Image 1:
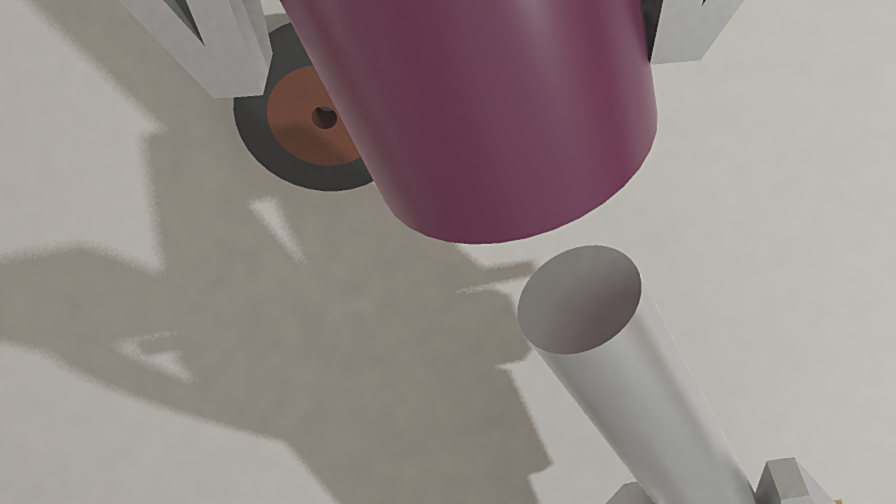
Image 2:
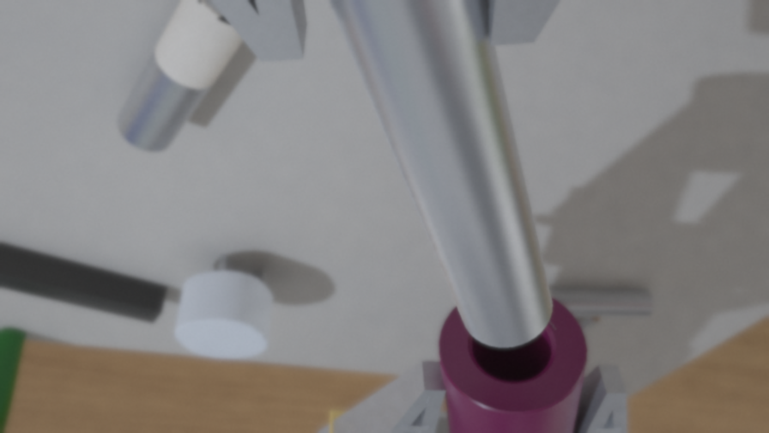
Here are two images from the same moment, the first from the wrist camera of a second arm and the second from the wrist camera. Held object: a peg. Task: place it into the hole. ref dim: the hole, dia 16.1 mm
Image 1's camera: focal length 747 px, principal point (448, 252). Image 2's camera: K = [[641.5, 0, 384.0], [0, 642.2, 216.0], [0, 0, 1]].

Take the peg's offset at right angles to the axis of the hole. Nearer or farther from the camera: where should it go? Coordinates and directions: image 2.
farther

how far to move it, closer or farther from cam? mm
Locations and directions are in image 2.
farther, 5.6 mm

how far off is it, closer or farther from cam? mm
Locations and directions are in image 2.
closer, 5.6 mm

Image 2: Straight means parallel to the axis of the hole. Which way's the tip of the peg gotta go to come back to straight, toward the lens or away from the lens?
Toward

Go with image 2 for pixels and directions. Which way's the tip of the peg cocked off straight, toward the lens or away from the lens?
Away

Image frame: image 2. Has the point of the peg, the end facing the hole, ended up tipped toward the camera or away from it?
Away from it

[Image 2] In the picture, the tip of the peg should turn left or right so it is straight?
left

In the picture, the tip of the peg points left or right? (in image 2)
right

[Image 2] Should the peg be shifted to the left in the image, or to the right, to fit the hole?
It should be shifted to the right.
